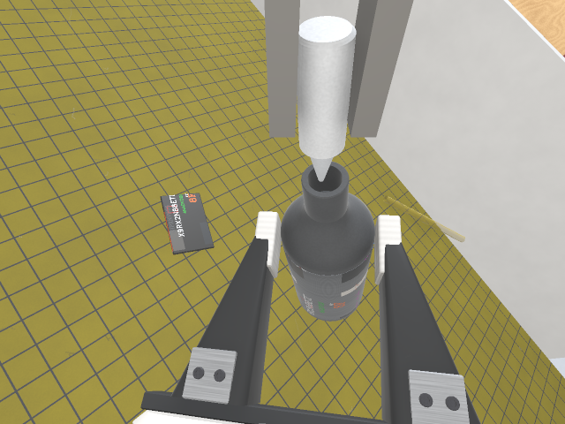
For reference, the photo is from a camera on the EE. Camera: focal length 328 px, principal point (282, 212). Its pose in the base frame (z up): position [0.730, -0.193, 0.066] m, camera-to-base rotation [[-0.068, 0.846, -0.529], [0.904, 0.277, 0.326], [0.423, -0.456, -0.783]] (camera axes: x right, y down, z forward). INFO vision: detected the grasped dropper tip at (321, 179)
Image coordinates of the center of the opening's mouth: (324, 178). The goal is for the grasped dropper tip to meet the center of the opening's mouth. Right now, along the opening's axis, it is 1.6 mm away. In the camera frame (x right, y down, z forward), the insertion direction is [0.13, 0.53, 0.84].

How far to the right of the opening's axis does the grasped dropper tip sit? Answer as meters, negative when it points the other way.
-0.0015
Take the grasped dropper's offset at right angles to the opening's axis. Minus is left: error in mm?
-1.5 mm
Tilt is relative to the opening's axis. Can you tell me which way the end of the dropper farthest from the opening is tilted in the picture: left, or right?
Right
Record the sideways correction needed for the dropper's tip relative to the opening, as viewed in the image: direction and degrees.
Right, 3°
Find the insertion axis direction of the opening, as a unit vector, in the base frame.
[0.00, 0.54, -0.84]
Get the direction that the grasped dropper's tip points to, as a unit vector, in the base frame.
[0.06, 0.50, -0.87]
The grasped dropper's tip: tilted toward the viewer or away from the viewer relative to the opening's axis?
Toward
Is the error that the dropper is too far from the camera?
No
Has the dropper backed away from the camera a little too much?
No
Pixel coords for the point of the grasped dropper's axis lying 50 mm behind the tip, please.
(324, 48)
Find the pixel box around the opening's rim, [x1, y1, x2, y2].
[307, 165, 342, 192]
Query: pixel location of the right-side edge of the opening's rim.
(342, 177)
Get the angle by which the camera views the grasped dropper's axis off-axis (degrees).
41°
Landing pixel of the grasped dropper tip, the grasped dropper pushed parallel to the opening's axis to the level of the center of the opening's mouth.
(321, 182)
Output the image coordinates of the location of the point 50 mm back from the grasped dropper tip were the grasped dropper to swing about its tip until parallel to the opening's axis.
(314, 56)
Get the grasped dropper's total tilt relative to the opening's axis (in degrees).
5°
